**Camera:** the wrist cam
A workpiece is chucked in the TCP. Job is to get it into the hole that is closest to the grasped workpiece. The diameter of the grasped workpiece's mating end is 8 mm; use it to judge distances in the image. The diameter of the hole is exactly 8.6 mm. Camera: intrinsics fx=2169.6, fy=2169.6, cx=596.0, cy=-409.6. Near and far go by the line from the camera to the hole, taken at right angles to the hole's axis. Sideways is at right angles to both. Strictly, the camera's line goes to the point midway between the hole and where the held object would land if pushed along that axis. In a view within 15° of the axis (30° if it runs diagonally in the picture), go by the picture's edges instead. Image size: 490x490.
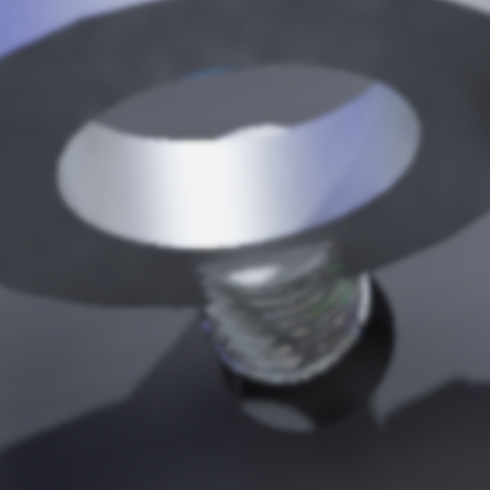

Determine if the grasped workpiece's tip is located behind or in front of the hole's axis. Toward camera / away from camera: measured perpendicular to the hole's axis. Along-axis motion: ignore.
behind
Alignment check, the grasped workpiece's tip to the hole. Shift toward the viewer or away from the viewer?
toward
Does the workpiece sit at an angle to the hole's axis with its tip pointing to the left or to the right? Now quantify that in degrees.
2 deg left
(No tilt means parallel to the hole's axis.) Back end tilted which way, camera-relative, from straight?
Away from the camera.
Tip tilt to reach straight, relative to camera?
2° away from the camera.
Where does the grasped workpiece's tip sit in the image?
(286, 304)
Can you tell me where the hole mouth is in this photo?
(307, 339)
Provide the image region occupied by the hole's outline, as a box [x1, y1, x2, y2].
[218, 253, 396, 429]
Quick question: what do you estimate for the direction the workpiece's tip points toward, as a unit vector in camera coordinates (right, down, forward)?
[0.00, 0.67, 0.75]
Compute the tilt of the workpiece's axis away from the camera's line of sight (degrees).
25
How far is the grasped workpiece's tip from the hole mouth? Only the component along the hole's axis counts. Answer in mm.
2 mm
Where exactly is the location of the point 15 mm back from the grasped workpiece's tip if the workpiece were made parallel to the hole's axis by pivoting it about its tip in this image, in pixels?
(238, 171)
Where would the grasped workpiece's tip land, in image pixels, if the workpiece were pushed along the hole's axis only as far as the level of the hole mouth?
(292, 319)
